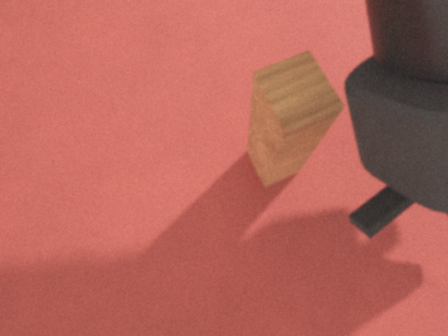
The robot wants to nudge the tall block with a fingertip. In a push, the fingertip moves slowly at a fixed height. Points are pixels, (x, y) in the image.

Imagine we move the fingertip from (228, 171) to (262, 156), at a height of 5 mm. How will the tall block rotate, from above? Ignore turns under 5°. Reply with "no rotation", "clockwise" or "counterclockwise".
clockwise
